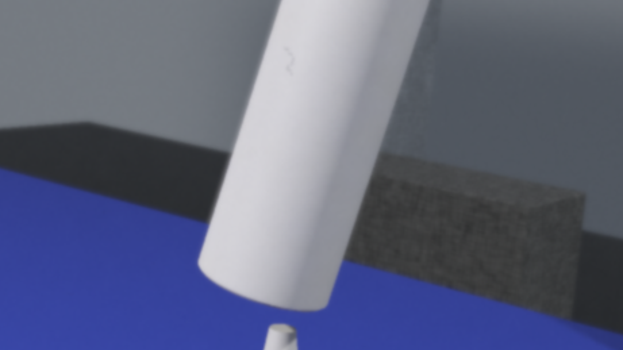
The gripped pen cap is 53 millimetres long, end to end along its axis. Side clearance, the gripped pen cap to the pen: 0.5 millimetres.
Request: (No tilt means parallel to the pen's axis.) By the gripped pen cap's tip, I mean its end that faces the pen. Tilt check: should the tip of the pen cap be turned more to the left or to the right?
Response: right
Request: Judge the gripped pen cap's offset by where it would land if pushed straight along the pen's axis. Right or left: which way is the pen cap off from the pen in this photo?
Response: It's off to the left.
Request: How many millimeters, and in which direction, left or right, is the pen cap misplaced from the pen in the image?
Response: 3 mm, left
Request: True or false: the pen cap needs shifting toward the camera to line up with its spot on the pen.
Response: False
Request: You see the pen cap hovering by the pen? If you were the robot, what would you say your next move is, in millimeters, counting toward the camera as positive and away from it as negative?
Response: -1 mm
